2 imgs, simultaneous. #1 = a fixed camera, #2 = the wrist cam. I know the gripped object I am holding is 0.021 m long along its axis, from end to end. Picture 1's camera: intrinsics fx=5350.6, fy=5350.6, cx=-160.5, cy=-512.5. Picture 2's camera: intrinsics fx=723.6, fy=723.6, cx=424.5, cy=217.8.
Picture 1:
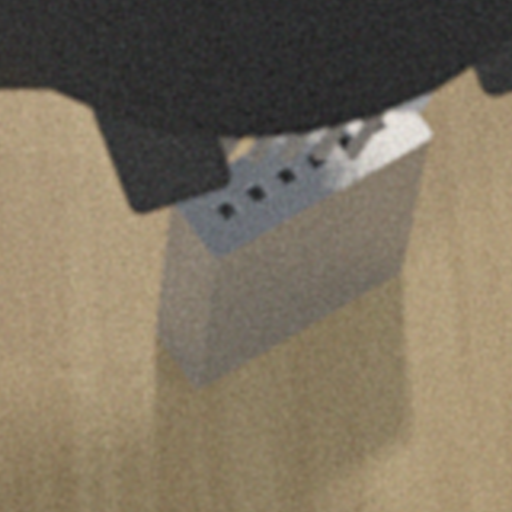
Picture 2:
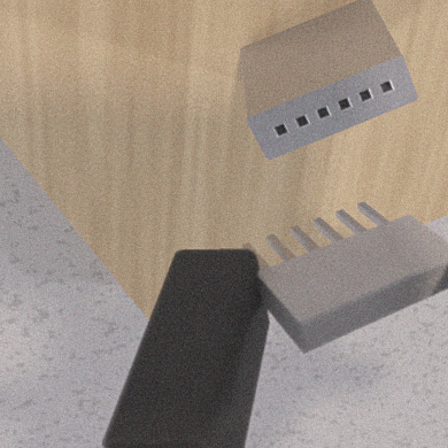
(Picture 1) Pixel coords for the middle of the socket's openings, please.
[301, 166]
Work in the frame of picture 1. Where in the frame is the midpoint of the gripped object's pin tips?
[269, 157]
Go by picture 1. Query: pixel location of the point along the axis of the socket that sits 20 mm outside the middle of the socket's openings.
[318, 63]
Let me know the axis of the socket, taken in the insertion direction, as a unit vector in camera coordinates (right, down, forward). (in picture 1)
[-0.01, 0.58, 0.81]
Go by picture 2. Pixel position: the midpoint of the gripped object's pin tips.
[305, 225]
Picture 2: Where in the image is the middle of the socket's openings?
[334, 108]
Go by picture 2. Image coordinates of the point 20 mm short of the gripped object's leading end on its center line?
[381, 295]
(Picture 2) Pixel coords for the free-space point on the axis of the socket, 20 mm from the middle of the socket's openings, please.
[354, 175]
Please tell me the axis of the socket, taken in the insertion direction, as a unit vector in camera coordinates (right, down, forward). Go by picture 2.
[-0.24, -0.56, 0.79]
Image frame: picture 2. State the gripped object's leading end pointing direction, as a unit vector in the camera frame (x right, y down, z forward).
[-0.56, -0.41, 0.72]
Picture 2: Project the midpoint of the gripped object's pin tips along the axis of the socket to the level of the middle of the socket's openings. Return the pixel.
[293, 158]
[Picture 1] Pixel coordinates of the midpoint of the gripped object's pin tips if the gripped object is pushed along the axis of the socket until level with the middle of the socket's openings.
[255, 251]
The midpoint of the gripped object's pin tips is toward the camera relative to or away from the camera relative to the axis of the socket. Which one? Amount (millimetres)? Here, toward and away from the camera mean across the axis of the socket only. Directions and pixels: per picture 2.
away, 6.8 mm
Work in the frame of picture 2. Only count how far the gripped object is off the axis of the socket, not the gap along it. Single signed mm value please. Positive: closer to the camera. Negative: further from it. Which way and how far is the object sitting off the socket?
-6.8
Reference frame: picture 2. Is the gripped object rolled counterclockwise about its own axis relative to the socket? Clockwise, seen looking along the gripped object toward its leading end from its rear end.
no
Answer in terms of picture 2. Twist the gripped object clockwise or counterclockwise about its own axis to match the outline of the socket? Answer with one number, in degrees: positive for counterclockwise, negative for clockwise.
17.3
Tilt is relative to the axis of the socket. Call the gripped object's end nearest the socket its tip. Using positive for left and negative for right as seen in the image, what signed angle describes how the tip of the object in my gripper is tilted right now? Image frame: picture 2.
21.2°
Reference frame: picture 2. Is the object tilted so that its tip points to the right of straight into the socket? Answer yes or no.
no
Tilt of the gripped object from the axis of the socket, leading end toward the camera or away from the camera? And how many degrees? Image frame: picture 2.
away, 2.4°
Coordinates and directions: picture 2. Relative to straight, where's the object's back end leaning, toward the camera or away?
It's leaning toward the camera.
